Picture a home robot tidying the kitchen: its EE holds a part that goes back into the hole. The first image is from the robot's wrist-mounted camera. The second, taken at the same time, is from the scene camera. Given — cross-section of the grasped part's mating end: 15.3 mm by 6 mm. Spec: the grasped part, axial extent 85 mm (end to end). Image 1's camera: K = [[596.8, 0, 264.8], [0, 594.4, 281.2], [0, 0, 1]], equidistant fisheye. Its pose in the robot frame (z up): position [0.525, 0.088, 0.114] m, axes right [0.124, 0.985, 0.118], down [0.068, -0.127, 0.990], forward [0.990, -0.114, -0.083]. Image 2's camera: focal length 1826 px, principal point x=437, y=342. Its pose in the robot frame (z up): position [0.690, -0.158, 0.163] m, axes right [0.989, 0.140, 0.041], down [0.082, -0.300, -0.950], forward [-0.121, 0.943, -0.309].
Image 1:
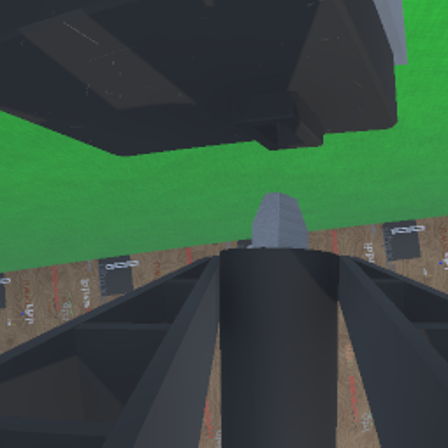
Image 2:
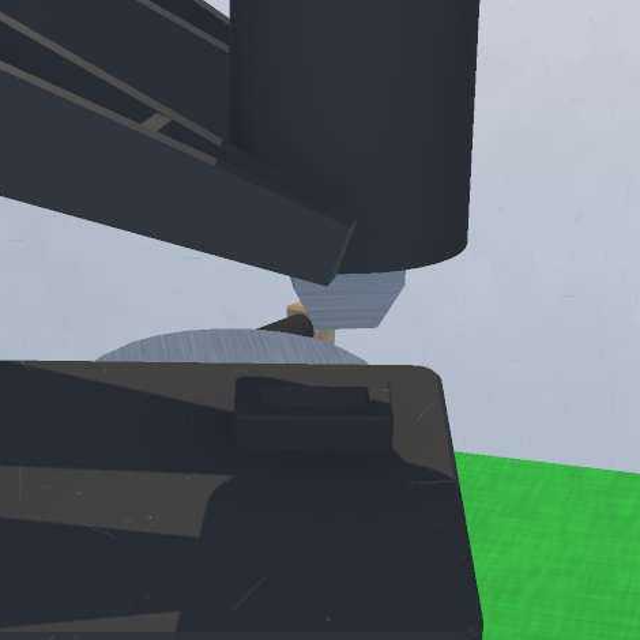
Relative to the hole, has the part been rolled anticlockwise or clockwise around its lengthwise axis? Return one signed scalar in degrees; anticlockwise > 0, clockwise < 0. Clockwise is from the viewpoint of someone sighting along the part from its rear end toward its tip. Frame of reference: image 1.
7

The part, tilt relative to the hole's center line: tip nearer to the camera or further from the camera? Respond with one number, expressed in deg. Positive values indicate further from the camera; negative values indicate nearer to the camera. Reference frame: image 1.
0

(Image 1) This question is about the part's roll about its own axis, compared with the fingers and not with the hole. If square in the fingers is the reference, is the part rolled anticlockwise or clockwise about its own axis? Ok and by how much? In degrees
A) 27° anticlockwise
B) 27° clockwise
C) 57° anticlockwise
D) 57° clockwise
A

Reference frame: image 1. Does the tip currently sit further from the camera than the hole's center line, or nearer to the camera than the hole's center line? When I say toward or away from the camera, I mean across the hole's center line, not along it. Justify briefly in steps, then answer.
Image 1: tip at x=281, y=196, hole at x=280, y=135
Image 2: tip at x=345, y=323, hole at x=313, y=396
Let g be the gap along the axis, d the offset away from image 1's camera, and s the offset to the right in image 1
s ≈ 0.0 mm
In image 1 it looks 12.7 mm out along the axis: 0.96 g + 0.28 d = 12.7
In image 2 it looks 4.2 mm across the axis (right is positive): 0.96 d + 0.29 s = 4.2
Solving: g = 12.0 mm, d = 4.4 mm
Answer: Further

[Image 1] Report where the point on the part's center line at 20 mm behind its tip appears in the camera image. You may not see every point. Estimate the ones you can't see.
x=281, y=292

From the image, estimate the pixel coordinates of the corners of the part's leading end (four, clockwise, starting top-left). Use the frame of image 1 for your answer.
x=264, y=193, x=279, y=192, x=296, y=199, x=282, y=200

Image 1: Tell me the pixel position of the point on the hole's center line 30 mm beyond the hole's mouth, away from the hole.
x=281, y=281

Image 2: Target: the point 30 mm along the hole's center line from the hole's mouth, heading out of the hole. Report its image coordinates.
x=318, y=197

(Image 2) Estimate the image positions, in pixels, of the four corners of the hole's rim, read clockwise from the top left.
x=257, y=385, x=367, y=386, x=369, y=407, x=257, y=406

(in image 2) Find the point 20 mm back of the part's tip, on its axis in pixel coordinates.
x=349, y=188

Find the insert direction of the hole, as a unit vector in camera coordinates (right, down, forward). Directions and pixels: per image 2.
[-0.05, 0.91, 0.42]

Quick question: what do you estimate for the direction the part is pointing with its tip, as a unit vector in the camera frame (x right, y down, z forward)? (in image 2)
[-0.05, 0.90, 0.42]

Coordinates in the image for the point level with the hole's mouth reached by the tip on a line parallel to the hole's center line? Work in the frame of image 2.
x=342, y=400

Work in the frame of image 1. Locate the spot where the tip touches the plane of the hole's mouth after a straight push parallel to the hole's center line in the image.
x=280, y=141
